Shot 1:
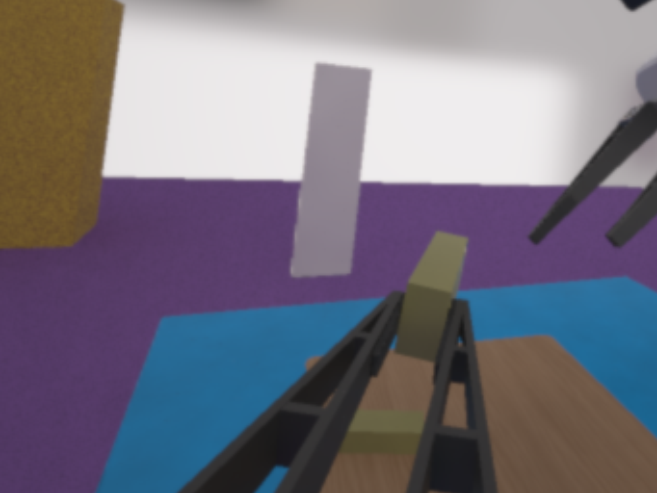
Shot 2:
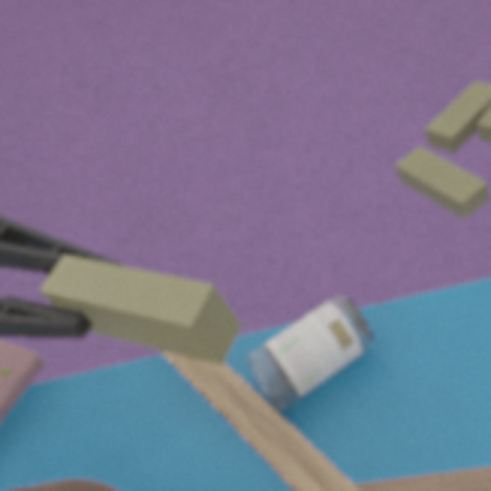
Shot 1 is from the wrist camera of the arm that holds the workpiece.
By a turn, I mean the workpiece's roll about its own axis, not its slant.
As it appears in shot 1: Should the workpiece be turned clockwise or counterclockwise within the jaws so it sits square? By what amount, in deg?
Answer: Counterclockwise, 6 degrees
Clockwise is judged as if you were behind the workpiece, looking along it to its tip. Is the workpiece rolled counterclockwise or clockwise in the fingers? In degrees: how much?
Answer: Clockwise, 6 degrees
